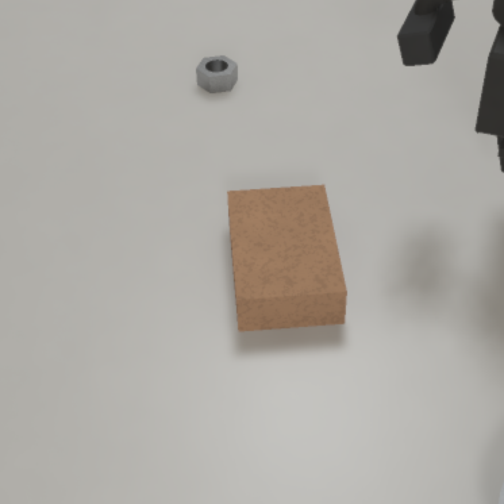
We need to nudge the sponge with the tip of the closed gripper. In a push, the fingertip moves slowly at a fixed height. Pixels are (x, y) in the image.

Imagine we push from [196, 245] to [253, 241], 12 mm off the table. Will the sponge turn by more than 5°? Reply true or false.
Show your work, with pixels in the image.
In the image, it goes mostly right.
The center of mass is at [283, 254].
The push's line passes above the center of mass.
Pushing right, above the center of mass, turns it clockwise.
Answer: true
